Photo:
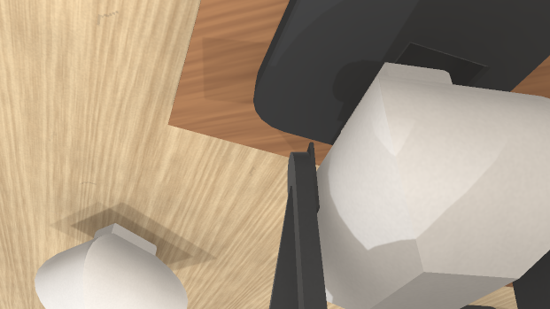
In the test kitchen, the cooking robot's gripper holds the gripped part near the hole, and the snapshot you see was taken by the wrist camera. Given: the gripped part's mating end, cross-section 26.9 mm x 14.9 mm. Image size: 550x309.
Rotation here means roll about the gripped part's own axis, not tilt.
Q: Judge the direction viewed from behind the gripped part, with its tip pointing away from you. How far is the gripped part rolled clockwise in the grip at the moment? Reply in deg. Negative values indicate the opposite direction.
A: 10
